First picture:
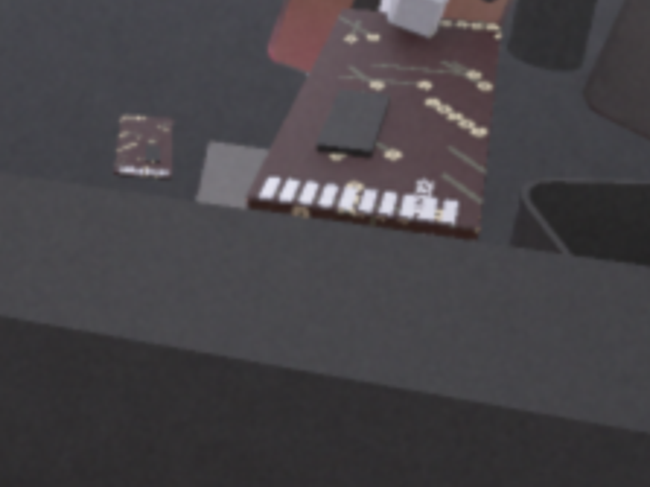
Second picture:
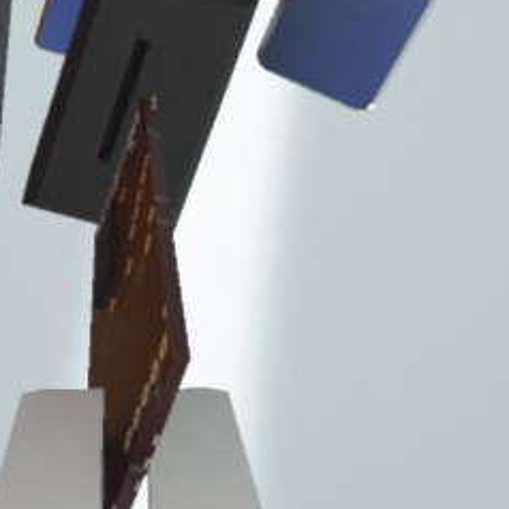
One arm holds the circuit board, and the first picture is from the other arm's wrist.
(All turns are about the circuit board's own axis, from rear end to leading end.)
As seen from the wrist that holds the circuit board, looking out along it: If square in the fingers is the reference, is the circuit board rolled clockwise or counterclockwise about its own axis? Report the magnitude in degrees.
18° clockwise
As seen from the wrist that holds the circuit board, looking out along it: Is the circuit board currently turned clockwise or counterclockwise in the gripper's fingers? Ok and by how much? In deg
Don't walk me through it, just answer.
18° clockwise
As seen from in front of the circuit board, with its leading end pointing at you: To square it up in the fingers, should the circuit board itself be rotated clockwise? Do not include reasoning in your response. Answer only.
Yes
